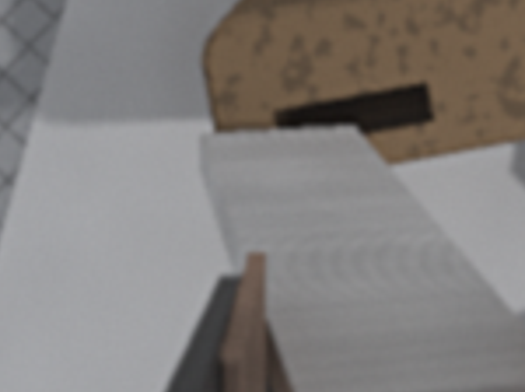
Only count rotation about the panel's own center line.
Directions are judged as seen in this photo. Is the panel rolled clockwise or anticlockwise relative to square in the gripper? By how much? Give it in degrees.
0 deg
